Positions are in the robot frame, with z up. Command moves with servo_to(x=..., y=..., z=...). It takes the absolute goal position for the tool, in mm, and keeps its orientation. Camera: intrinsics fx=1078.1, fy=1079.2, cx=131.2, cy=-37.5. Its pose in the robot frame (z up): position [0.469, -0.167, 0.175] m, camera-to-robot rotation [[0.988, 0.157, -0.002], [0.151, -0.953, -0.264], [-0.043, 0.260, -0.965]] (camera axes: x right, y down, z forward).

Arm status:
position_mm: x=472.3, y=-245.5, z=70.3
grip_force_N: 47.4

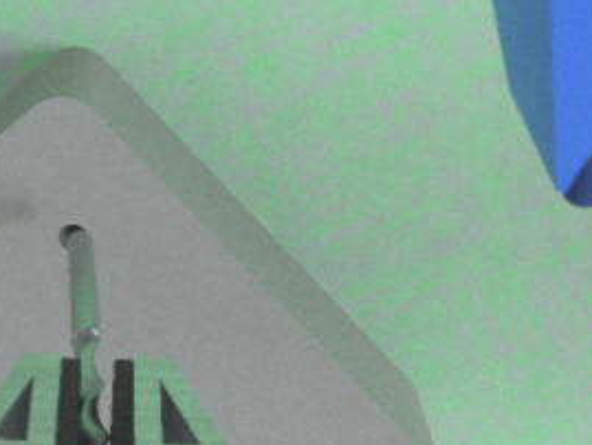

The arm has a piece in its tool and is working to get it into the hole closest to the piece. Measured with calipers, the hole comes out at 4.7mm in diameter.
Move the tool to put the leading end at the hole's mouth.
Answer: servo_to(x=471.0, y=-251.6, z=59.1)
